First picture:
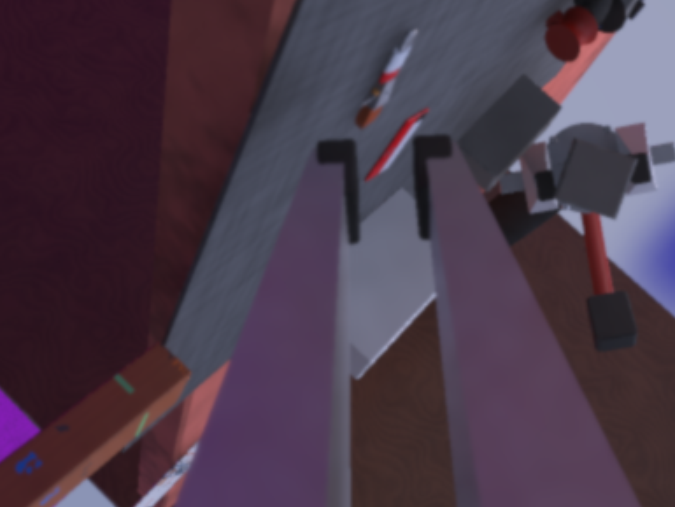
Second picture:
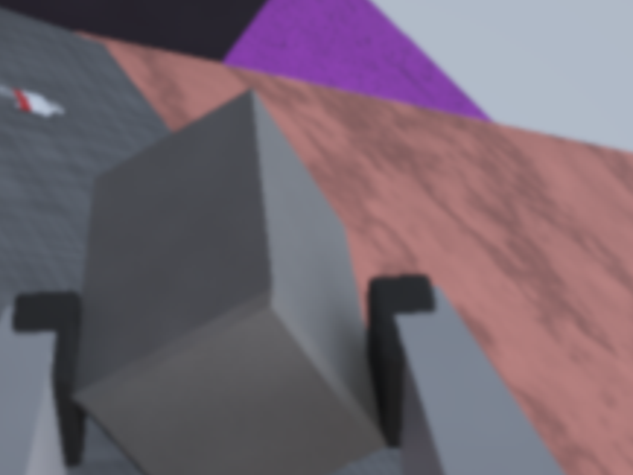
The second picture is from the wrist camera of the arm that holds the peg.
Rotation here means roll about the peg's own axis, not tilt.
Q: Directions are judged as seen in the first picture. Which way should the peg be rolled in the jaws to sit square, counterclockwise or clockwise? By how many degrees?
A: counterclockwise, 29.8 deg
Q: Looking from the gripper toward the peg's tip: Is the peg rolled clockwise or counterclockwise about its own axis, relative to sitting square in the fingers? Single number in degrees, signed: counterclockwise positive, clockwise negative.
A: +29.8
